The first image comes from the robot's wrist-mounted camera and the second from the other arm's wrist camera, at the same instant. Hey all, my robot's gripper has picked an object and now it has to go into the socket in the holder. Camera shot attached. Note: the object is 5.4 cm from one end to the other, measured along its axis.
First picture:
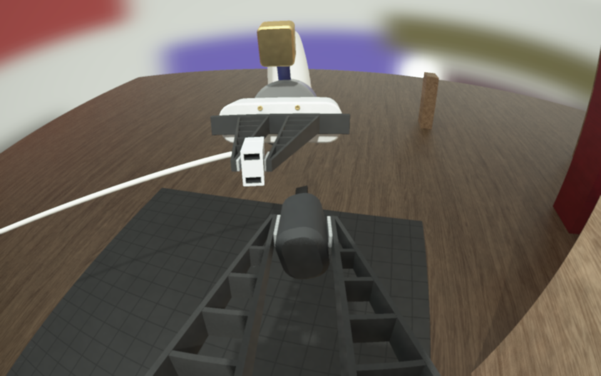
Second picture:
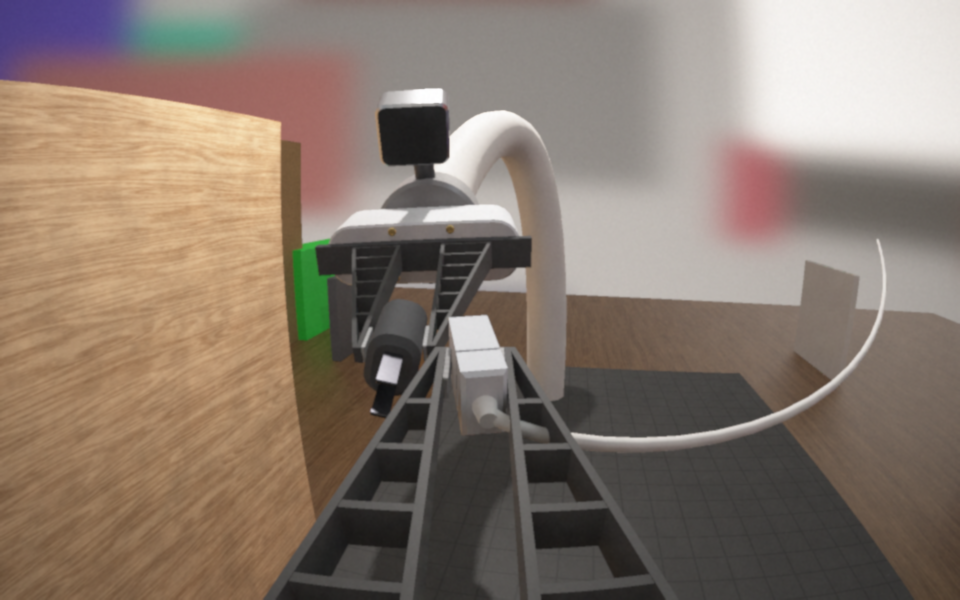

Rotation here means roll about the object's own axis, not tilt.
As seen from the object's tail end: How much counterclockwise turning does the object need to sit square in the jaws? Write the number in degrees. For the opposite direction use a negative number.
-16

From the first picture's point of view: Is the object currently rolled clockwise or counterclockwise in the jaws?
counterclockwise

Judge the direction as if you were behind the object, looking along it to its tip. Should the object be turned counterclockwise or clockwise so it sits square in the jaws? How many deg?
16° clockwise

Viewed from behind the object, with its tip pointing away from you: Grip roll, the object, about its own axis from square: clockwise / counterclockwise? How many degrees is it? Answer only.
16° counterclockwise
